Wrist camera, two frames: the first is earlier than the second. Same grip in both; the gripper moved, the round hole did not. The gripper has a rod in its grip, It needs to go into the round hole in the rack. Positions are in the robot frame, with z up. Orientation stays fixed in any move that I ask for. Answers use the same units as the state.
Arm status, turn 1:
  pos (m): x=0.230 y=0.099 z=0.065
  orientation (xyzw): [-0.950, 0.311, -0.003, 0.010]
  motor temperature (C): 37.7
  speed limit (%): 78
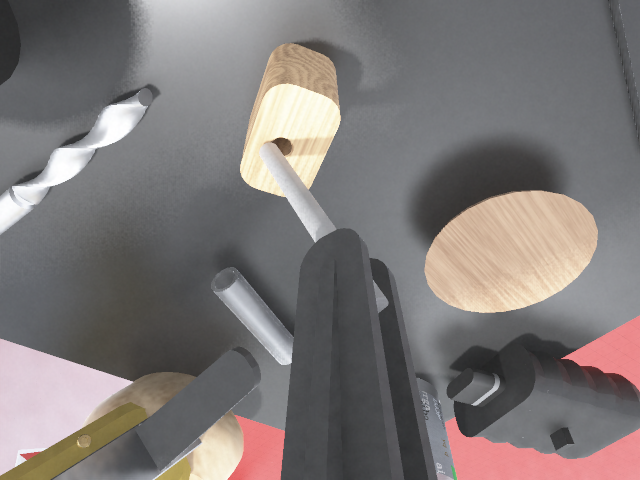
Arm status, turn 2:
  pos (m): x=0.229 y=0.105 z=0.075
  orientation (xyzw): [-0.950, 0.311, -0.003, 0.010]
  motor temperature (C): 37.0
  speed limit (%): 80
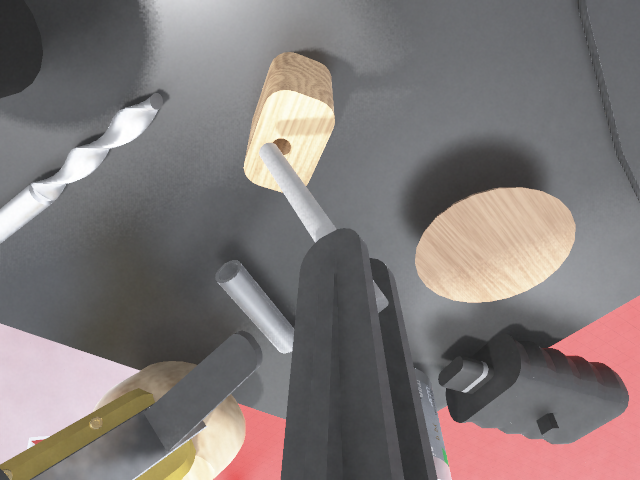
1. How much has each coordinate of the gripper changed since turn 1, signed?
x=-0.001 y=0.006 z=0.010
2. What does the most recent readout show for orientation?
[-0.950, 0.311, -0.003, 0.010]
